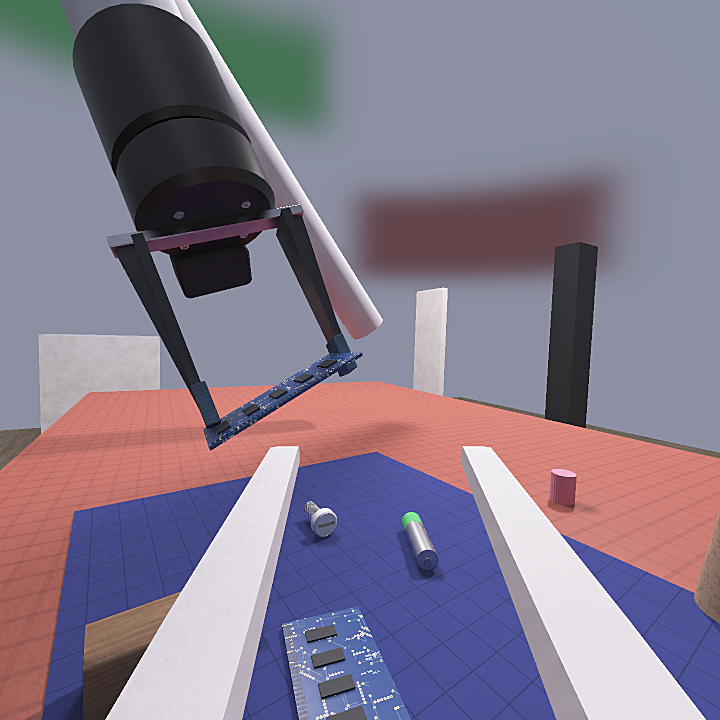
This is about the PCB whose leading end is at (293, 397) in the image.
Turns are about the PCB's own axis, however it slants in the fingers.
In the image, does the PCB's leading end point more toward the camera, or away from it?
toward
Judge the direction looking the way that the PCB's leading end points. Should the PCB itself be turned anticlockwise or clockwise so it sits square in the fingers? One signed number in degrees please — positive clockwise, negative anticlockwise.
-10
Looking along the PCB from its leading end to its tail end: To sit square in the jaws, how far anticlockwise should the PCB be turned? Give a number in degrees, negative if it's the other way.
-10
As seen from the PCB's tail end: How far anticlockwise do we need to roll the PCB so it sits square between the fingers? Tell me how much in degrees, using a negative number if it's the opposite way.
10
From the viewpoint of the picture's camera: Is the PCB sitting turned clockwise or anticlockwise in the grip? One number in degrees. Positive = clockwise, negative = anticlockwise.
-10
